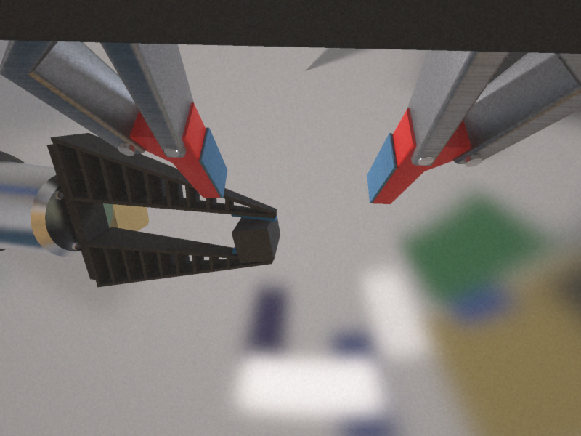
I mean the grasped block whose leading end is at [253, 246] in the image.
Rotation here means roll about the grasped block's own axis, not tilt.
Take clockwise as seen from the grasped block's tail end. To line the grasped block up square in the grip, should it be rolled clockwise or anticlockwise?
anticlockwise
